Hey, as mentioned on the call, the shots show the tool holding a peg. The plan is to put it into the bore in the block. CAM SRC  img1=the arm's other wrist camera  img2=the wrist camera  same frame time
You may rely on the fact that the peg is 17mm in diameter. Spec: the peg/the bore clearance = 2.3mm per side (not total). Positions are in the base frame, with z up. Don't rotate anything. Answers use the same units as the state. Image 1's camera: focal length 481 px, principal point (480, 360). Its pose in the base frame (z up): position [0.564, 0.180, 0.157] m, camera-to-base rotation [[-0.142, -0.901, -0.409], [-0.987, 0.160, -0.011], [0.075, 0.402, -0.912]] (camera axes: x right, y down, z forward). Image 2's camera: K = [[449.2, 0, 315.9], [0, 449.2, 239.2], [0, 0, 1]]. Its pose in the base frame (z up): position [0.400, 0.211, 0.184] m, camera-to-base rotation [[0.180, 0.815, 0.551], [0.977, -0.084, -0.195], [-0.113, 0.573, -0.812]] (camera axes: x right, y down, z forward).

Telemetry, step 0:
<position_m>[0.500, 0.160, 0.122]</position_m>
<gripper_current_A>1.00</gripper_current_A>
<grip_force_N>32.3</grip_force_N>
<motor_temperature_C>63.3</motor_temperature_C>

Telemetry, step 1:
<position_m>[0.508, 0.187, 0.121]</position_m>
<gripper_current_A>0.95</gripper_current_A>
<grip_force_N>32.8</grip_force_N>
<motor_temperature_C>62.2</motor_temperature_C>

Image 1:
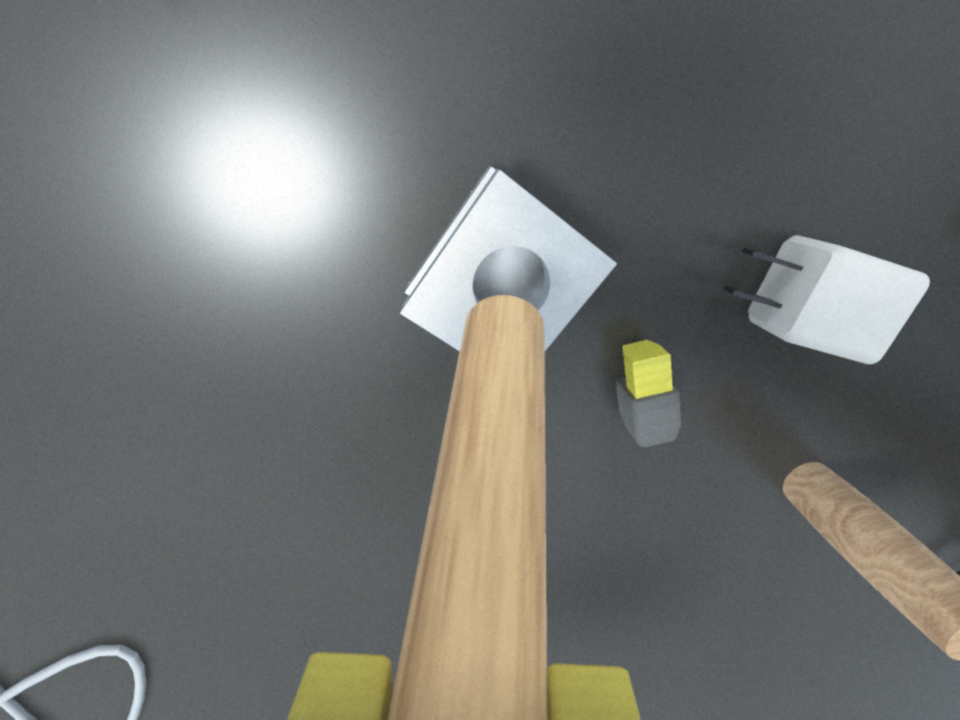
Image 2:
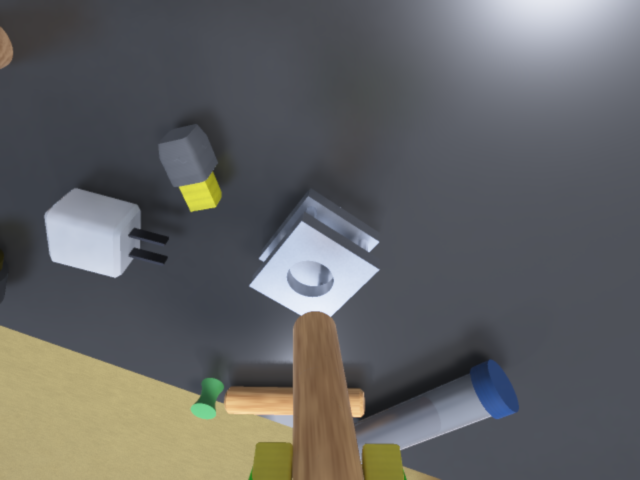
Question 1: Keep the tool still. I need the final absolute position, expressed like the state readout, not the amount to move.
[0.508, 0.187, 0.121]
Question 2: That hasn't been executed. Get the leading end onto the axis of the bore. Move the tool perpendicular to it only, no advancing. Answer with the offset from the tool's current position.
[-0.001, -0.005, 0.000]
